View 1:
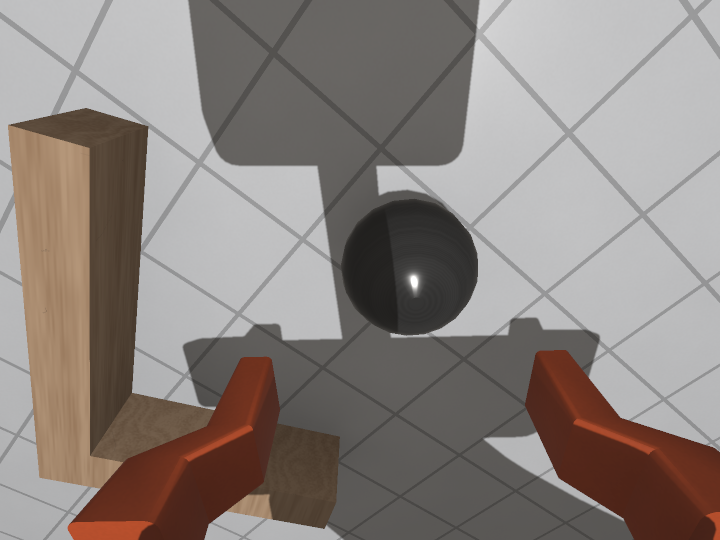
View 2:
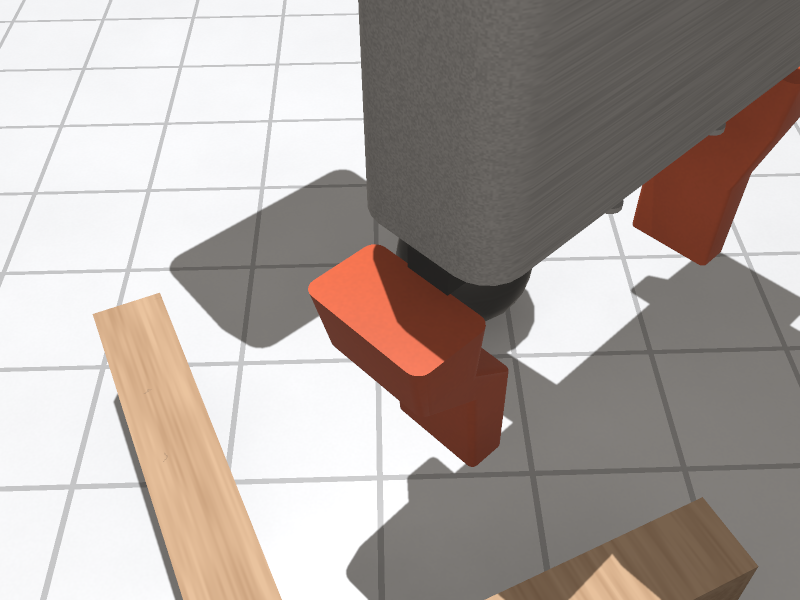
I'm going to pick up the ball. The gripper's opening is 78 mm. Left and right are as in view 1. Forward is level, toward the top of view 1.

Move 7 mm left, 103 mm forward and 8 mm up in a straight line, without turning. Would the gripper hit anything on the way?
No
